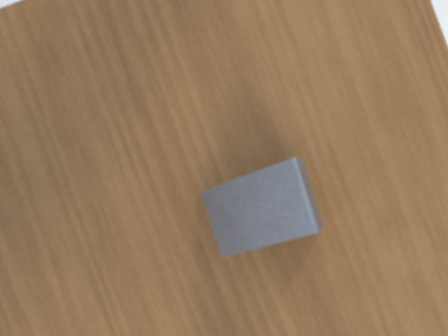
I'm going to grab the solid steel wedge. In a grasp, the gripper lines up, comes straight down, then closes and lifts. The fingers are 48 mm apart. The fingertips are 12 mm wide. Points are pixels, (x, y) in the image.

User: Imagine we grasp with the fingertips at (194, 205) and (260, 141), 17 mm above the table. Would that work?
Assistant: No.
